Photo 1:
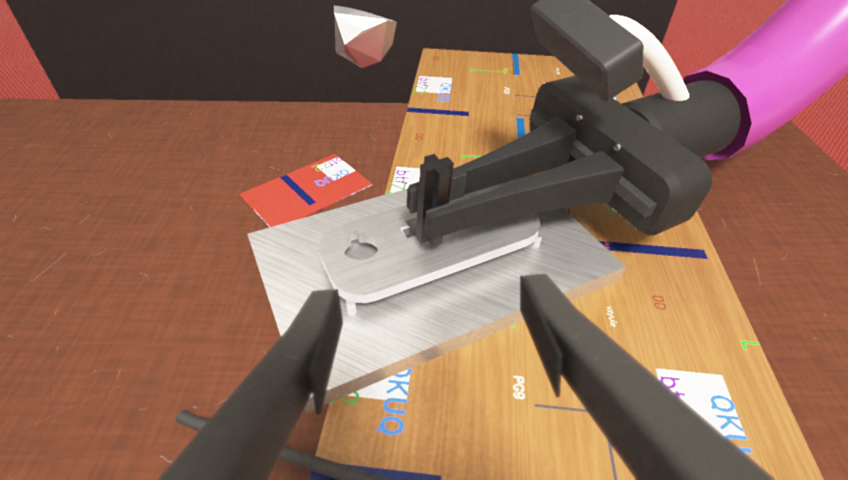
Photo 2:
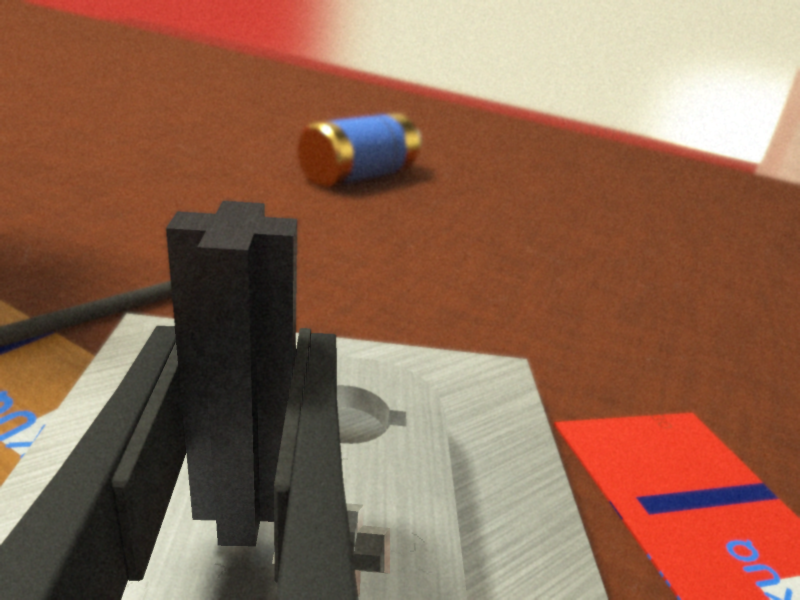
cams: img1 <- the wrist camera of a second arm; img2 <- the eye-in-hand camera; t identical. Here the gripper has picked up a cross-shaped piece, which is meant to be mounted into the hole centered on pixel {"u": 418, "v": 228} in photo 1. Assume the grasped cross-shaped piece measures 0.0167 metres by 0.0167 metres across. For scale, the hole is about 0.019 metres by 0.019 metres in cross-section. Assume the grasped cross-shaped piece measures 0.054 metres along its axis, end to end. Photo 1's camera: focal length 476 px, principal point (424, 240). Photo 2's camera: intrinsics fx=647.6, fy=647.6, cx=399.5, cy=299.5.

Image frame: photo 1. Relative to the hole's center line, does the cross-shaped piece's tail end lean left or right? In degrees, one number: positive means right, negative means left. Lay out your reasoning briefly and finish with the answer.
Tip at (430, 236)
50 mm back along its center line: (436, 169)
If it were straight, that would be at (433, 167)
The difference has a component of 3.3 px right
At about 1.92 px/mm, that's 3.3 / 1.92 = 1.7 mm
Its tail end leans asin(1.7 / 50) = 2° that way, so its tip points left
So: +2
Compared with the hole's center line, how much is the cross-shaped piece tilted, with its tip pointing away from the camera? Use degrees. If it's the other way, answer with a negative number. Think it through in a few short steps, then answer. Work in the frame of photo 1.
Tip at (430, 236)
50 mm back along its center line: (436, 169)
If it were straight, that would be at (433, 167)
The difference has a component of 2.5 px toward the camera
At about 1.12 px/mm, that's 2.5 / 1.12 = 2.2 mm
Its tail end leans asin(2.2 / 50) = 3° that way, so its tip points away from the camera
So: +3
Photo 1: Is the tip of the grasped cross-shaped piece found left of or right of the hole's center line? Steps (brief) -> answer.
Tip at (430, 236), hole at (418, 228)
Gap along the axis ≈ 7.4 mm
Pushed straight in, it lands at (430, 245)
Its miss has a component of 12.1 px right
Scale that way ≈ 1.62 px/mm
Offset = 12.1 / 1.62 = 7.5 mm
So: right
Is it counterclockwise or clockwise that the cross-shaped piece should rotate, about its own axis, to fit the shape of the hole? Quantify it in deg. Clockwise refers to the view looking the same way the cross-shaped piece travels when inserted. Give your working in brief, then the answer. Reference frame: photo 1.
Across its tip, its midline runs from (418, 240) to (442, 231)
Matched to the hole, that would run from (418, 240) to (442, 232)
So it's rolled about 2° counterclockwise
So: clockwise, 2°
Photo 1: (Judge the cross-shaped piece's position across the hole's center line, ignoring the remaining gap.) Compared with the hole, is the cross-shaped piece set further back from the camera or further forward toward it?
Further forward
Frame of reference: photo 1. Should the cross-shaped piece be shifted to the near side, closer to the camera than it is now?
No
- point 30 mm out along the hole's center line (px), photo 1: (419, 190)
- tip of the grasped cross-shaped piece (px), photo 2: (244, 507)
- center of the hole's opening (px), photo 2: (333, 544)
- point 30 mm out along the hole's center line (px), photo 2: (351, 415)
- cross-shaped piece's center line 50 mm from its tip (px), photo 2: (235, 248)
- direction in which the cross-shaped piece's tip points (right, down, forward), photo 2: [-0.09, 0.87, 0.48]
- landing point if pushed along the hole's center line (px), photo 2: (243, 536)
